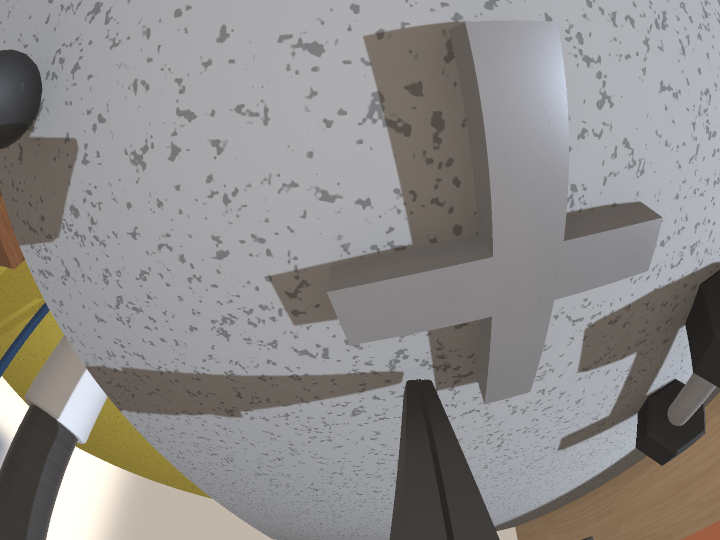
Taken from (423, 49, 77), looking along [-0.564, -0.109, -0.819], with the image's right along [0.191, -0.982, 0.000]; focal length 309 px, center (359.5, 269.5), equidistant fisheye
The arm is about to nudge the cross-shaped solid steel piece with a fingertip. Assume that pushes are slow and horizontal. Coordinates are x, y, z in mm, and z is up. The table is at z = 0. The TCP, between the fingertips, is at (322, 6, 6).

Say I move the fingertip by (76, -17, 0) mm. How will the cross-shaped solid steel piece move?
It slides along with almost no turn.

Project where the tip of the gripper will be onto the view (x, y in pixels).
(545, 231)

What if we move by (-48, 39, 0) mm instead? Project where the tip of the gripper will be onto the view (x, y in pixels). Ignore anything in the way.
(313, 426)
